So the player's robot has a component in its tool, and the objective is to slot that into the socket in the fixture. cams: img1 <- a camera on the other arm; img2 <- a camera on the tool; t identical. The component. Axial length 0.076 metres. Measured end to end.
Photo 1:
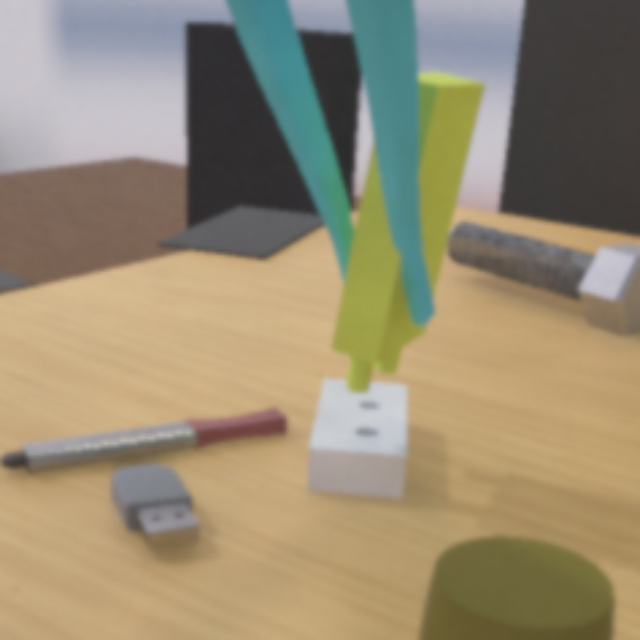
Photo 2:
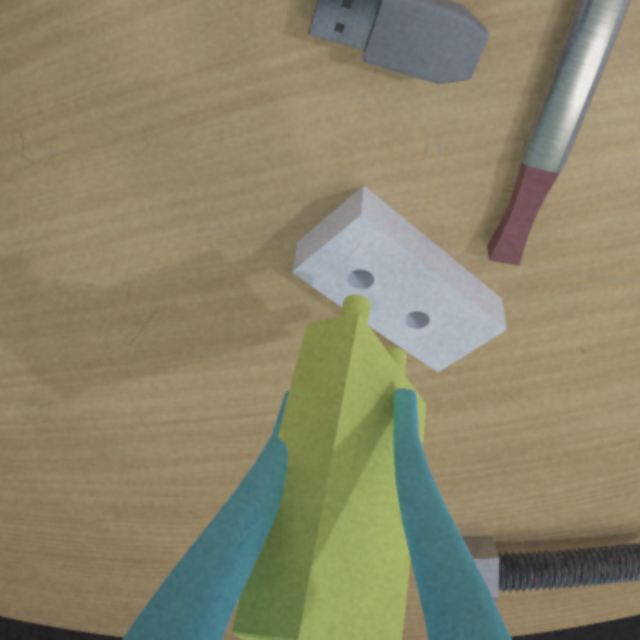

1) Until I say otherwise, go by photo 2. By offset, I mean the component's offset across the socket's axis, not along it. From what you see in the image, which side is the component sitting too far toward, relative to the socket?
The left
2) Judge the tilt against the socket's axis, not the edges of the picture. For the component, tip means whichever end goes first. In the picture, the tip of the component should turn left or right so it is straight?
left
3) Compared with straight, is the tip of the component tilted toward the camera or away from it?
The tip is tilted 5° toward the camera.
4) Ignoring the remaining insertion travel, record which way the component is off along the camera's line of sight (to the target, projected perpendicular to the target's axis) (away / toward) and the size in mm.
Toward, 2.8 mm
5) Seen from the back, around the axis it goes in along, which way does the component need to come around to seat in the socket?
Counterclockwise
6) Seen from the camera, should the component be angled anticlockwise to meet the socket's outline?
Yes
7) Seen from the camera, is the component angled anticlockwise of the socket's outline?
No
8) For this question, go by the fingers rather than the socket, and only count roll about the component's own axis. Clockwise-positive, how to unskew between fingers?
+23°
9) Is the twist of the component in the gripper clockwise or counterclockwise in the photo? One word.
counterclockwise
